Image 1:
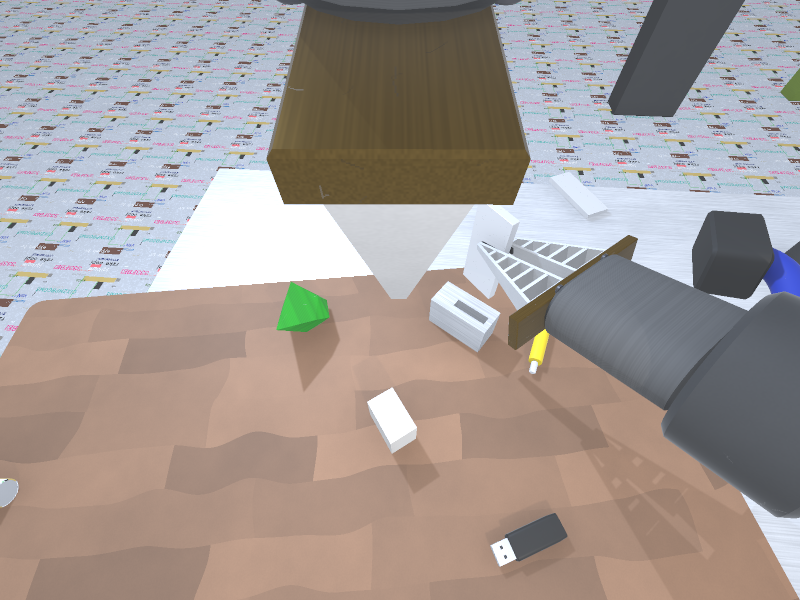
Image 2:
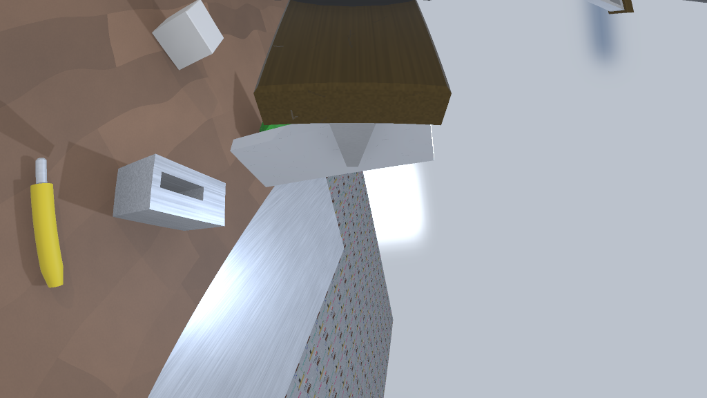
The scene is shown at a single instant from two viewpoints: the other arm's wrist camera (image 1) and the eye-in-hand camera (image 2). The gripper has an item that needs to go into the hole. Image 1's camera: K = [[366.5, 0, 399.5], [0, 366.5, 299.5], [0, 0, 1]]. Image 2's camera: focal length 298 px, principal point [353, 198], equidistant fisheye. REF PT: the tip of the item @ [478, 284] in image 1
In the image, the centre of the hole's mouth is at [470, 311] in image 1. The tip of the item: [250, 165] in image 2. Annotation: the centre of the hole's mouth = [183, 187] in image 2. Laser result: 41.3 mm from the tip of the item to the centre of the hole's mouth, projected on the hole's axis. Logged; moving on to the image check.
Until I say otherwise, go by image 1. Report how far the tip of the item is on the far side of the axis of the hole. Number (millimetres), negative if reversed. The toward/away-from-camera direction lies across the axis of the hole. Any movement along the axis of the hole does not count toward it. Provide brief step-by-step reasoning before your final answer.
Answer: Image 1: tip at [478, 284], hole at [470, 311]
Image 2: tip at [250, 165], hole at [183, 187]
Let g be the gap along the axis, d the offset away from image 1's camera, and s the offset to the right in image 1
s ≈ -0.2 mm
In image 1 it looks 20.6 mm out along the axis: 0.56 g + 0.83 d = 20.6
In image 2 it looks 29.1 mm out along the axis: 0.7 g - 0.03 d - 0.71 s = 29.1
Solving: g = 41.2 mm, d = -3.0 mm
Final answer: -3.0
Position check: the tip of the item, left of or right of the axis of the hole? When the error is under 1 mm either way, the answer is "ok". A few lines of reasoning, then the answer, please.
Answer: Tip at [478, 284], hole at [470, 311]
Gap along the axis ≈ 41.3 mm
Pushed straight in, it lands at [469, 314]
Its miss has a component of 0.2 px left
Scale that way ≈ 1.22 px/mm
Offset = 0.2 / 1.22 = 0.2 mm
Final answer: ok
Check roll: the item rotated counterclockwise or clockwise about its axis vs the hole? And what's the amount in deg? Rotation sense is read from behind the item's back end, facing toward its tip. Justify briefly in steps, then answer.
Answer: Across its tip, its midline runs from [465, 272] to [491, 297]
Matched to the hole, that would run from [462, 275] to [494, 294]
So it's rolled about 16° clockwise
Final answer: 16 degrees clockwise
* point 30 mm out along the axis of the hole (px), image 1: [476, 290]
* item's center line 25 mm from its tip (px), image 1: [484, 263]
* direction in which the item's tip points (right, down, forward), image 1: [0.01, 0.56, 0.83]
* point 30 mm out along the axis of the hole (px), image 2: [229, 176]
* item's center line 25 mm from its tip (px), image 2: [304, 153]
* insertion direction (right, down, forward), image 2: [-0.96, 0.13, 0.24]
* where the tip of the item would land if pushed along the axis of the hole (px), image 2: [182, 181]
